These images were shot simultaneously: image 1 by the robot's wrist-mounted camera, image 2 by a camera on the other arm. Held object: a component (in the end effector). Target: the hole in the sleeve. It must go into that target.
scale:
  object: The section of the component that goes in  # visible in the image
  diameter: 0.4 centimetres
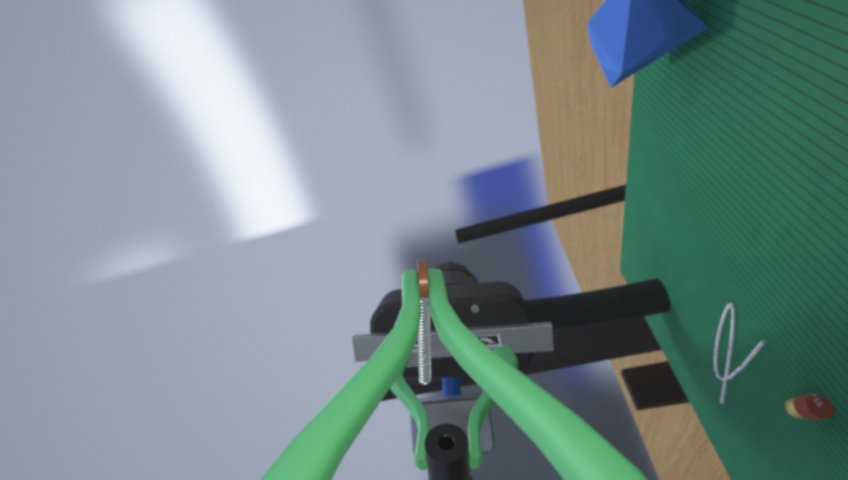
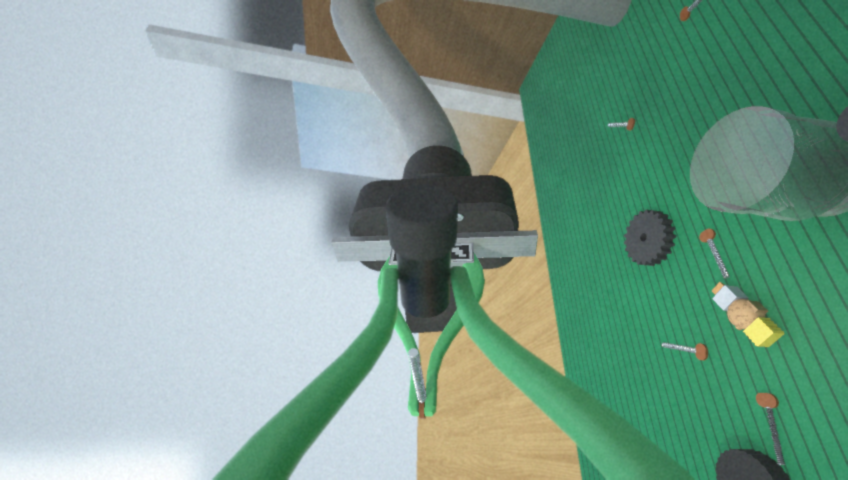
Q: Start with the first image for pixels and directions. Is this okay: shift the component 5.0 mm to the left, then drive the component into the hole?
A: No. That move goes the wrong way. Tilt the component's rear end 4 degrees to the left, pivoting on its tip. Shift the component 5.0 mm to the right. Then guide it straight in.

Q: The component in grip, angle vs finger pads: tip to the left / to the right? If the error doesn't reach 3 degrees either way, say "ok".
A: ok
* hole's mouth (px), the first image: (446, 442)
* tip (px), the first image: (425, 380)
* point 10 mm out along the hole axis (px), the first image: (444, 421)
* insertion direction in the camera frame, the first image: [0.09, 0.91, 0.41]
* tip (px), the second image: (413, 352)
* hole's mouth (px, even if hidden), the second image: (425, 298)
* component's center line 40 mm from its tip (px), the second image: (423, 406)
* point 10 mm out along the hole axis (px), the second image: (426, 318)
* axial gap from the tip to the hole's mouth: 28.8 mm
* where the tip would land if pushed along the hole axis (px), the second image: (409, 299)
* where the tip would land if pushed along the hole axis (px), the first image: (432, 442)

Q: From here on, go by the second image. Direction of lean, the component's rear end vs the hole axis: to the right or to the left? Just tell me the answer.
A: right

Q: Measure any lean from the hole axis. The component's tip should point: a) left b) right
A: b
